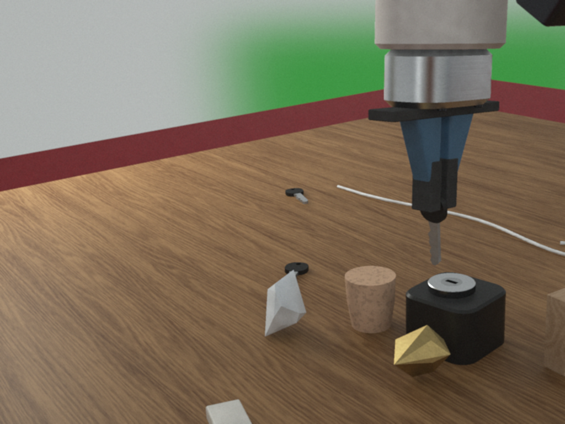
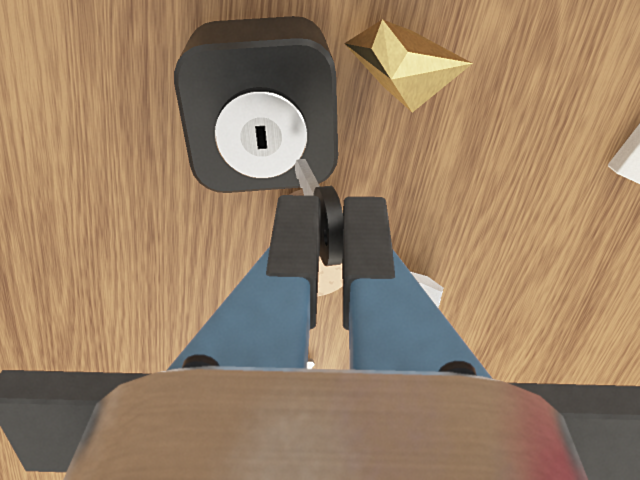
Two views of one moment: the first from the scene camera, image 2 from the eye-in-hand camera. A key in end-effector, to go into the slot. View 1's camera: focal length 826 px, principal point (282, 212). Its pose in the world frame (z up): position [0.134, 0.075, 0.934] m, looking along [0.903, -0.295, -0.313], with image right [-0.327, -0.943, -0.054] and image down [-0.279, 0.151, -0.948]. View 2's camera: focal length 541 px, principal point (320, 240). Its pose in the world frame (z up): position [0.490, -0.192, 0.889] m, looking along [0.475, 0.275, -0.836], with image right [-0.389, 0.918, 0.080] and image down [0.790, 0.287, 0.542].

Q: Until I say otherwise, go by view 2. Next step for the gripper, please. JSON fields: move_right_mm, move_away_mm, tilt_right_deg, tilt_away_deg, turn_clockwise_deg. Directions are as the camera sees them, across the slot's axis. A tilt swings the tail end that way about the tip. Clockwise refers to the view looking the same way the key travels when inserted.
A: {"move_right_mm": -11.3, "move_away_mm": -4.1, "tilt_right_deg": -8, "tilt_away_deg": 3, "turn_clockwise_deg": -3}
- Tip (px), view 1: (435, 264)
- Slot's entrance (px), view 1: (451, 281)
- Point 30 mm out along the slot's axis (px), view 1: (452, 236)
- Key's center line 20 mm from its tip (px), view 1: (434, 235)
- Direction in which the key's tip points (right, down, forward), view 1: [0.11, 0.89, 0.43]
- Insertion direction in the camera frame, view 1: [0.05, 0.95, 0.31]
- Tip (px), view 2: (299, 167)
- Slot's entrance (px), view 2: (261, 137)
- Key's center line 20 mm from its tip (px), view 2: (312, 194)
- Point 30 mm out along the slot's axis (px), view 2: (260, 179)
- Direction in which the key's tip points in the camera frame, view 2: [-0.21, -0.48, 0.85]
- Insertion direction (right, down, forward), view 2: [-0.08, -0.54, 0.84]
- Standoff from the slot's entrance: 14.3 mm
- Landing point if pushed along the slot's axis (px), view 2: (297, 148)
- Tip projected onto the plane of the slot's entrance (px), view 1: (435, 285)

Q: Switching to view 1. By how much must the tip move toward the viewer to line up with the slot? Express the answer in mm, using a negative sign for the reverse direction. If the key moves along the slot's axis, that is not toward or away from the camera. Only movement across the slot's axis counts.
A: -6.6

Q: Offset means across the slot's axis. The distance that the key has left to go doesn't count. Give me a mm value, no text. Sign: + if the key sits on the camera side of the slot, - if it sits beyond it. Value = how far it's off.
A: 6.6

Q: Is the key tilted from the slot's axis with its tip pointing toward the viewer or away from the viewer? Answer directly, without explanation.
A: Away

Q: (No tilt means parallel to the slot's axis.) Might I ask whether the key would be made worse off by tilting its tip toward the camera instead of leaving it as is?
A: No
